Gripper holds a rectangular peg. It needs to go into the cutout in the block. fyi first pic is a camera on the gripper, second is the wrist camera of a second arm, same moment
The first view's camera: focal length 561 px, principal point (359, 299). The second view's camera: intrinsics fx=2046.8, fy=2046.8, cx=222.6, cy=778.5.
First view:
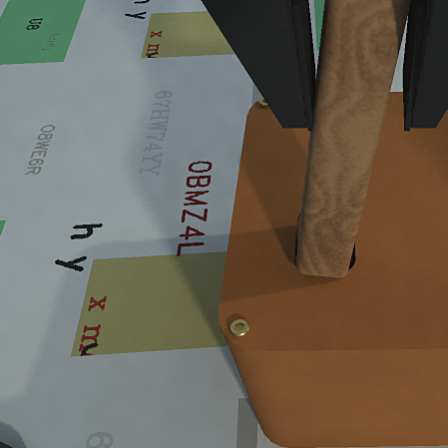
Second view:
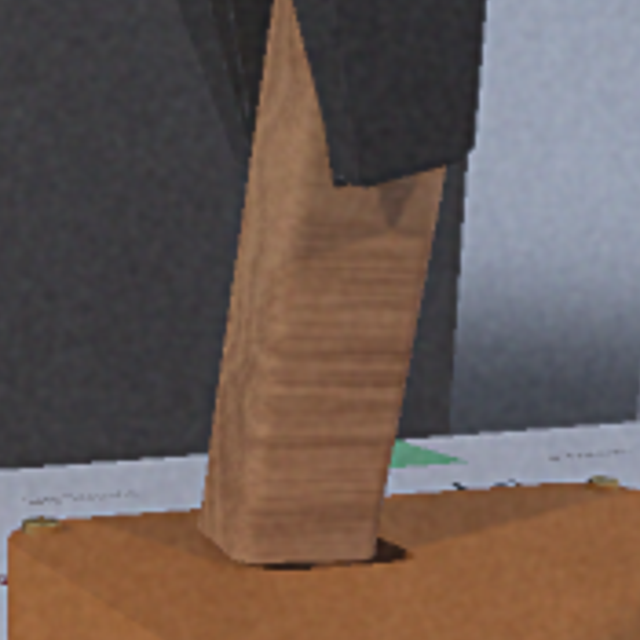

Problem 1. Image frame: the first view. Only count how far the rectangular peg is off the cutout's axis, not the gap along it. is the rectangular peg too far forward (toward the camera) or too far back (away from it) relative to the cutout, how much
too far forward, 3.7 mm
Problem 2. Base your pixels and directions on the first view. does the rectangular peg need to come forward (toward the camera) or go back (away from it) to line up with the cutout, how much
back, 3.7 mm
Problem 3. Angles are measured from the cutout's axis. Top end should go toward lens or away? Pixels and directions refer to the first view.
toward
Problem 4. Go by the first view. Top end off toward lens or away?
away
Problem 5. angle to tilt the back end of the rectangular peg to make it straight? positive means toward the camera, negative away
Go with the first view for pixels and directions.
+2°
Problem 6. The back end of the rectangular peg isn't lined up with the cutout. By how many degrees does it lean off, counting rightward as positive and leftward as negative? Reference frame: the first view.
+10°
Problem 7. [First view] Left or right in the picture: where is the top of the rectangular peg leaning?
Right
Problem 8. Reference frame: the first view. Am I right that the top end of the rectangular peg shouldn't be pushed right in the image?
Yes
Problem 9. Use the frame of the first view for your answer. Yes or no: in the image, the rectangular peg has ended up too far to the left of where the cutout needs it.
Yes
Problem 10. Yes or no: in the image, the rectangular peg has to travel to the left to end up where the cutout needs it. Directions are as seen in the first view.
No
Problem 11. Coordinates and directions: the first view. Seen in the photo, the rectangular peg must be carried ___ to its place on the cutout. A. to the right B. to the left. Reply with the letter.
A
